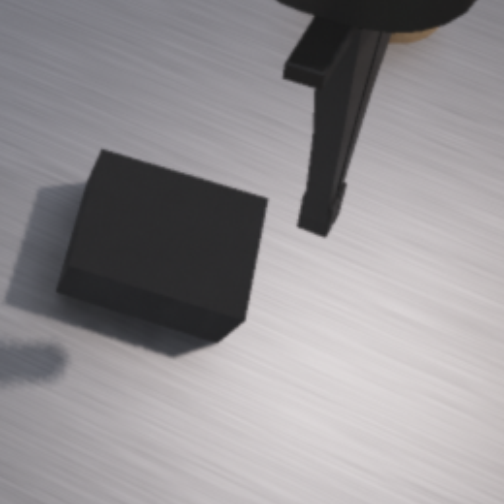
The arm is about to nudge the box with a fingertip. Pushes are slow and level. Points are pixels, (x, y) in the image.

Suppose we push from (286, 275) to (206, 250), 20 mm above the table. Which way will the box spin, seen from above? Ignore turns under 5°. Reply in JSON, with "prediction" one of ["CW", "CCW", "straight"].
{"prediction": "straight"}
